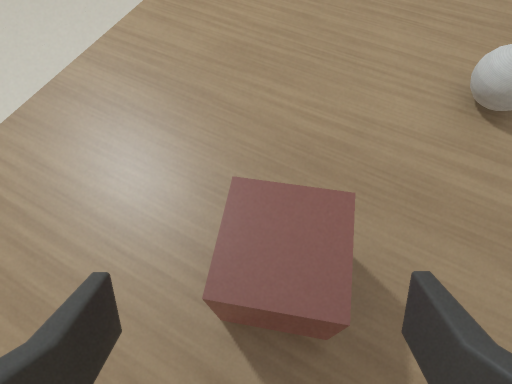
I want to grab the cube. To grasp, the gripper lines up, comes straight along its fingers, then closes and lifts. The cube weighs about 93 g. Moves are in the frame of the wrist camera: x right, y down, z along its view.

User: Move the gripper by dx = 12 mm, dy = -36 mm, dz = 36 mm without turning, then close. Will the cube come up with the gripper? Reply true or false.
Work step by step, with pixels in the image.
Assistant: Open fingertips: (185, 182) and (395, 179)
Their height above the table: 46 mm
Way in: clear.
The fingers overlap it by 14 mm from their tips.
Width at the pads: 48 mm
Once gripped, the pads press on it about 5° from head-on.
Weight: about 93 g
Center of mass: (282, 262)
The pads can hold that.
Answer: true

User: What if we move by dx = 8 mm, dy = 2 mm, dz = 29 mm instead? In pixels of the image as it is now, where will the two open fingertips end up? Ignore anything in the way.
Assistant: (170, 283) and (392, 283)

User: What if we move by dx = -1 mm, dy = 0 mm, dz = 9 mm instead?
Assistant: (123, 294) and (388, 294)

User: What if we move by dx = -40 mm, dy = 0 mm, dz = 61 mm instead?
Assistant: (85, 259) and (259, 259)

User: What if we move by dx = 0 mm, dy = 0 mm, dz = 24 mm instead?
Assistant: (144, 281) and (374, 280)

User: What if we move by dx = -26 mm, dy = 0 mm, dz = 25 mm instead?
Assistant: (74, 279) and (301, 278)
